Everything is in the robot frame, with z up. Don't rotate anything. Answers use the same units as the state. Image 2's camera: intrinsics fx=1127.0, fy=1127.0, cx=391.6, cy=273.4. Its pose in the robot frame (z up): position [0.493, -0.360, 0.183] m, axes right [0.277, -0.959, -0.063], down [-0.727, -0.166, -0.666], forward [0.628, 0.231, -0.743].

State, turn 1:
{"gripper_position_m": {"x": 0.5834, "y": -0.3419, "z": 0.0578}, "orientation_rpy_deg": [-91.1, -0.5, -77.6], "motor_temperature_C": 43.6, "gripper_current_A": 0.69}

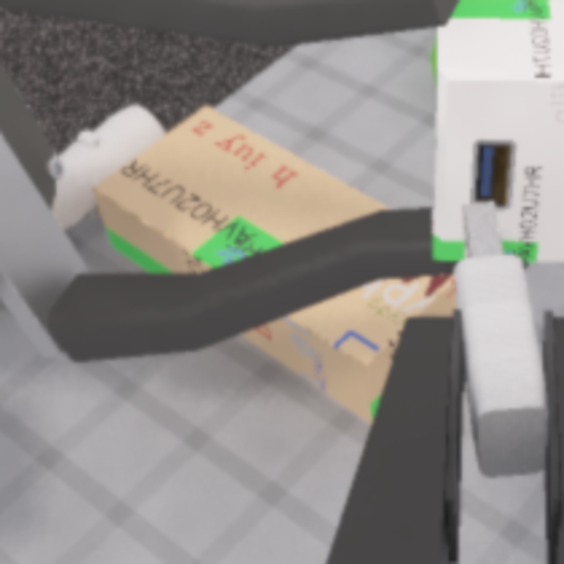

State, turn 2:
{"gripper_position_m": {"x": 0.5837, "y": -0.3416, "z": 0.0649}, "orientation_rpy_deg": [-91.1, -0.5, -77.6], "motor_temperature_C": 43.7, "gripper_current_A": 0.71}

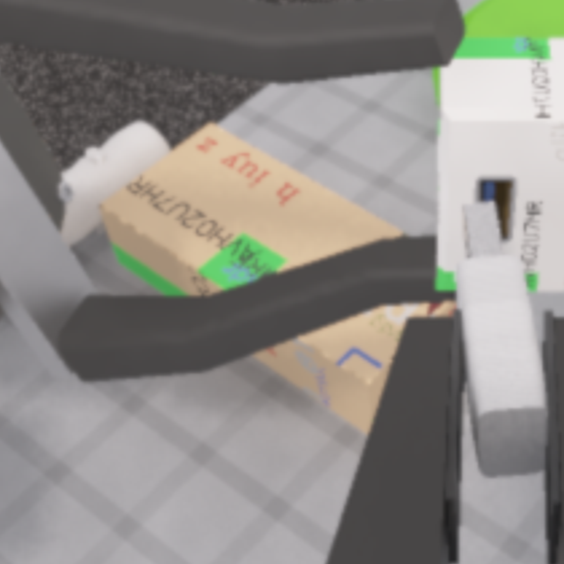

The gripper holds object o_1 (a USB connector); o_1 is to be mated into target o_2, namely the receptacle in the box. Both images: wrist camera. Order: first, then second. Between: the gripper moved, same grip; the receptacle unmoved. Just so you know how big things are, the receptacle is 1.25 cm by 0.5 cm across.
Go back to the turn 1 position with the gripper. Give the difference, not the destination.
{"x": -0.0003, "y": -0.0003, "z": -0.0071}
